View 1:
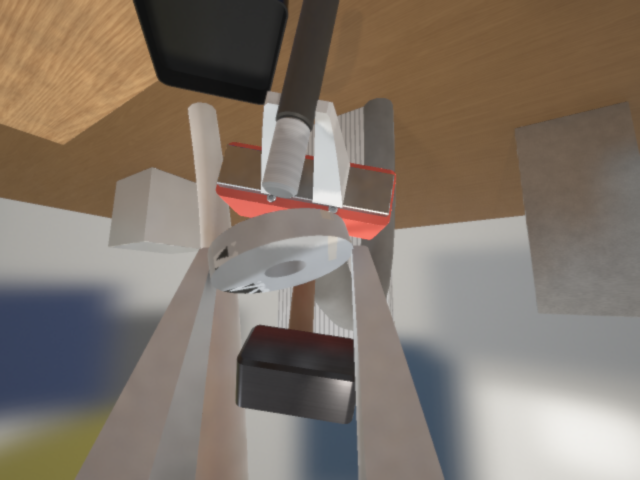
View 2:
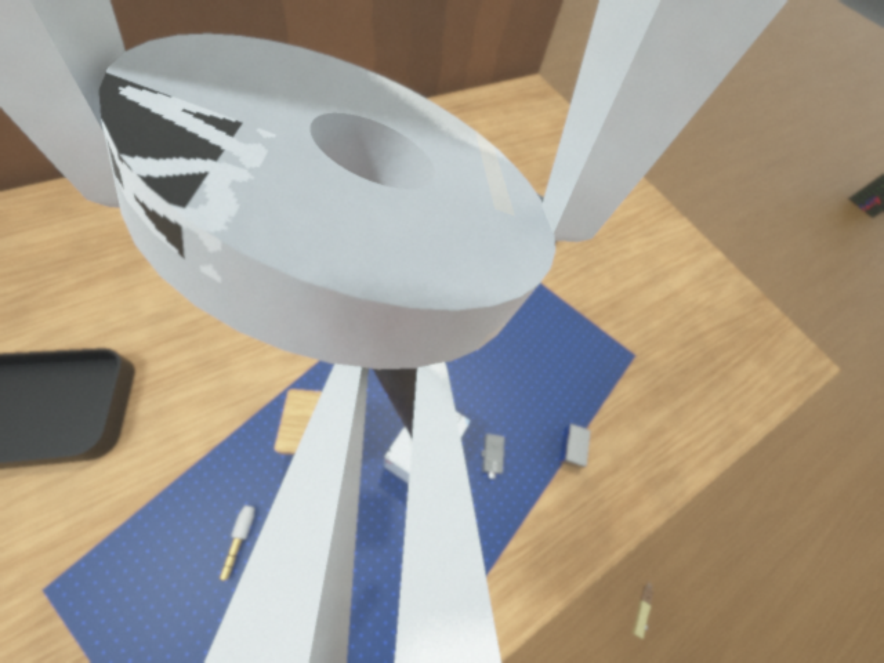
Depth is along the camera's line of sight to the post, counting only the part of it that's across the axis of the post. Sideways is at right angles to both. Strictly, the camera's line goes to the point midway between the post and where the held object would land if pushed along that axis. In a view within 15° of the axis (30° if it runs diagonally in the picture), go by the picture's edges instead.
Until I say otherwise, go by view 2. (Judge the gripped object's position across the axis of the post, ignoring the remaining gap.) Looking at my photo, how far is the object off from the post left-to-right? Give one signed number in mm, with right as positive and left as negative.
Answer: +2 mm
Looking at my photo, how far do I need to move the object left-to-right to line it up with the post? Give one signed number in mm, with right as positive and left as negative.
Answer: -2 mm
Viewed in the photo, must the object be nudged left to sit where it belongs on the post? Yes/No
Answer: Yes
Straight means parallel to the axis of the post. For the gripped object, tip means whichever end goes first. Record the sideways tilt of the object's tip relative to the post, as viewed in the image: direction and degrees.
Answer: Left, 29°
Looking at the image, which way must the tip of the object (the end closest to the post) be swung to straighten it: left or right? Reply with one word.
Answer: right
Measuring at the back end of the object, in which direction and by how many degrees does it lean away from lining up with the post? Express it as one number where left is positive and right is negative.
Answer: -29°
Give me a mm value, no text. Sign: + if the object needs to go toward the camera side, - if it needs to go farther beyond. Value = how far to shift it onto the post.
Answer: -4
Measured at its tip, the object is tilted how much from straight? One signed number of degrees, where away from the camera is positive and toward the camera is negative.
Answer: -4°
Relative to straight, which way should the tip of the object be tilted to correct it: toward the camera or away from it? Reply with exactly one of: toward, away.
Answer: away
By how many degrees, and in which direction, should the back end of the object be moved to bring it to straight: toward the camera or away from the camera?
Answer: 4°, toward the camera
